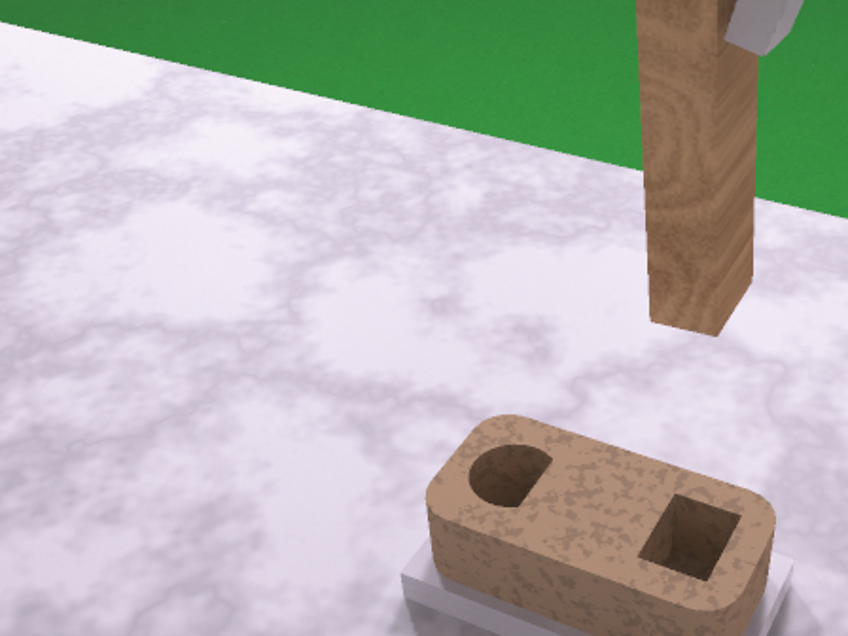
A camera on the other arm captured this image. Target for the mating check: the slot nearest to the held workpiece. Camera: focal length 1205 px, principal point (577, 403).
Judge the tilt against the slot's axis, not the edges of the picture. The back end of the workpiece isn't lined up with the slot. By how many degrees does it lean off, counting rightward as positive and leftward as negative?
-4°
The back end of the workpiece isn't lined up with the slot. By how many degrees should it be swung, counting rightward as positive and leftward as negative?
+4°
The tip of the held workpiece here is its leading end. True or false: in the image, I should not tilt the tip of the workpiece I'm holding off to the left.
False
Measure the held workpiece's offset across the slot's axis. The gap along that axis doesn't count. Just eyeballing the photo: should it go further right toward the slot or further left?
It should go further right.
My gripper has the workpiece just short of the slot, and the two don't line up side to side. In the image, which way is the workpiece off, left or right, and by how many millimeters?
Left, 1.7 mm
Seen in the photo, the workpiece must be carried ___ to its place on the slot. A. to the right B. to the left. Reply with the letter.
A
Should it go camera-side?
No.
